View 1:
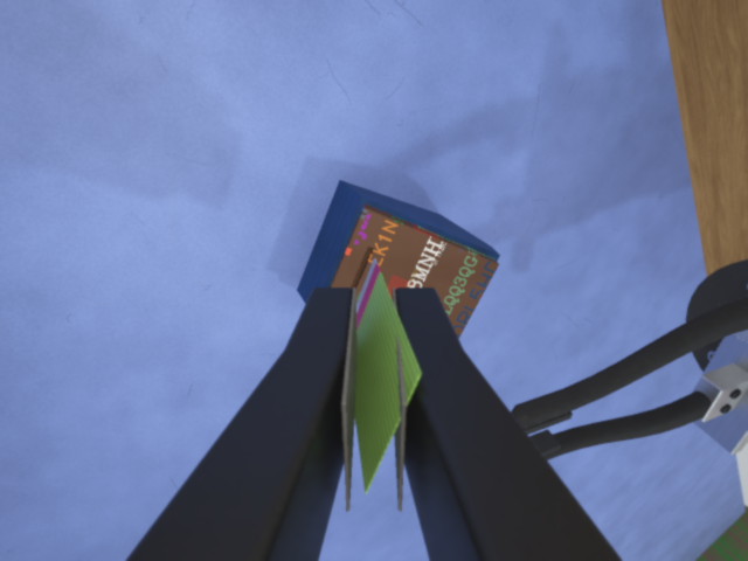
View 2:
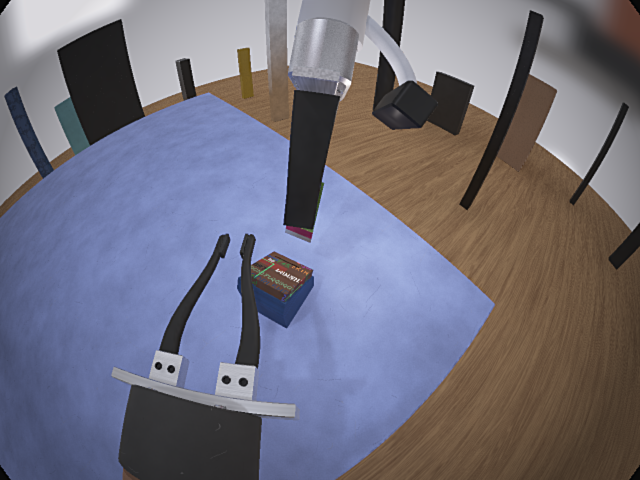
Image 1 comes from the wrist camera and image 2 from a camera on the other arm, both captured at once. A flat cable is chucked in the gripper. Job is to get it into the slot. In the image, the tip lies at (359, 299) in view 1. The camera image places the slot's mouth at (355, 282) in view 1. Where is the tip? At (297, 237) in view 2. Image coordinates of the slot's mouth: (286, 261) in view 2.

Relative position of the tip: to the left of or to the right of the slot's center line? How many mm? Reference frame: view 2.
Right, 4.5 mm
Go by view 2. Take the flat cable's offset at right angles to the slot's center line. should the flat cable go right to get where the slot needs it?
no
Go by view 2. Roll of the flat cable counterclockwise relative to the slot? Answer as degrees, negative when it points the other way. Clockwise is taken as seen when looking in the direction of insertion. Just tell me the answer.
+3
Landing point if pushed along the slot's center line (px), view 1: (361, 269)
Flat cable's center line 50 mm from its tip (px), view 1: (388, 423)
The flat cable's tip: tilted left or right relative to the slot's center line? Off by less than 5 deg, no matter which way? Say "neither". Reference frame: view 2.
neither
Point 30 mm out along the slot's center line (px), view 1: (351, 320)
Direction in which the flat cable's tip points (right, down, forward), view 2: [-0.21, 0.83, 0.52]
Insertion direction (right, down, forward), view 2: [-0.25, 0.88, 0.40]
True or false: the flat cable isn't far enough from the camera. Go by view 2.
True
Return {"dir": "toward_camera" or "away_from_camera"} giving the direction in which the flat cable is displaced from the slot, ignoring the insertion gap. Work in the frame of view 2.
{"dir": "toward_camera"}
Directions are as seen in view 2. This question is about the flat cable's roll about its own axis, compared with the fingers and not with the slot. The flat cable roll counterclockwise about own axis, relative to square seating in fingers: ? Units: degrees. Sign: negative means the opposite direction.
-20
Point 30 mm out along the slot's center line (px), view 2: (293, 231)
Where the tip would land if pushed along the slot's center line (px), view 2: (291, 263)
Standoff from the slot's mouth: 26.2 mm
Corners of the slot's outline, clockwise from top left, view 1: (368, 247), (373, 248), (343, 315), (339, 314)
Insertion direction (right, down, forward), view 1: [0.00, -0.33, 0.94]
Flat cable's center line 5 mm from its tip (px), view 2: (298, 232)
